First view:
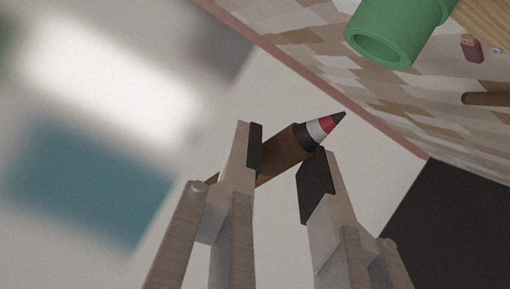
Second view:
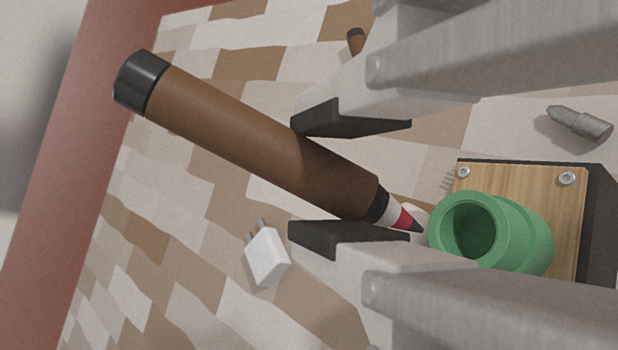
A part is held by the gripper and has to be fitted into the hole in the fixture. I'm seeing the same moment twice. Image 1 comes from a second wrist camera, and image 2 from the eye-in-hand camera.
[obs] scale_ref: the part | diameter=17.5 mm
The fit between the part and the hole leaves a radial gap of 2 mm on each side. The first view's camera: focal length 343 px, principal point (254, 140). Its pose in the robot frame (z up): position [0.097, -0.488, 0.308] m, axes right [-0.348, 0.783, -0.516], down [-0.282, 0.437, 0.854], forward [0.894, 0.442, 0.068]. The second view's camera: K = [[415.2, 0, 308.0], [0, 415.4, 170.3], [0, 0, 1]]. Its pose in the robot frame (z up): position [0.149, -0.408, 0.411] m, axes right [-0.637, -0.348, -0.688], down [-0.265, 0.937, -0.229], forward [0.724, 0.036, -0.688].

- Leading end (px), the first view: (345, 112)
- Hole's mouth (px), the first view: (375, 50)
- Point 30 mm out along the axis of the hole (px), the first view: (337, 112)
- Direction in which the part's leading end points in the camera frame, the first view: [0.72, -0.49, -0.49]
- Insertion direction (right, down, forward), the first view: [0.52, -0.85, -0.07]
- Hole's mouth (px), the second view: (465, 230)
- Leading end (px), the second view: (422, 230)
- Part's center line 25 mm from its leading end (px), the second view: (357, 196)
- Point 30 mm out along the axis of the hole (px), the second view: (425, 218)
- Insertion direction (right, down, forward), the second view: [0.69, 0.23, 0.69]
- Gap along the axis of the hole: 28.1 mm
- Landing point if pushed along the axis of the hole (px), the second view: (460, 240)
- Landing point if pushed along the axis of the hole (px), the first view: (380, 55)
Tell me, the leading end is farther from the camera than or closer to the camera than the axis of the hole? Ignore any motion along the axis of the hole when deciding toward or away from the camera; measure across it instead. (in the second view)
Farther
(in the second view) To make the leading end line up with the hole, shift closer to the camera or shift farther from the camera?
Closer
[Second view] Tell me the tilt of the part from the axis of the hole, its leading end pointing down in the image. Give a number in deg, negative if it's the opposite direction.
12
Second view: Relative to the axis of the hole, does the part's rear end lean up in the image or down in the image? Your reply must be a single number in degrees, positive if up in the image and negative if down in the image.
12
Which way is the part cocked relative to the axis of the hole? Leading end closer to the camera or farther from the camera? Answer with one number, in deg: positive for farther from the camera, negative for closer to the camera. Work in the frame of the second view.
-33
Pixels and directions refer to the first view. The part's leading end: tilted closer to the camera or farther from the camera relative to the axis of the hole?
Closer
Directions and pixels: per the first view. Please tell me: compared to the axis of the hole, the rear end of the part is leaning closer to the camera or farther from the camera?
Farther
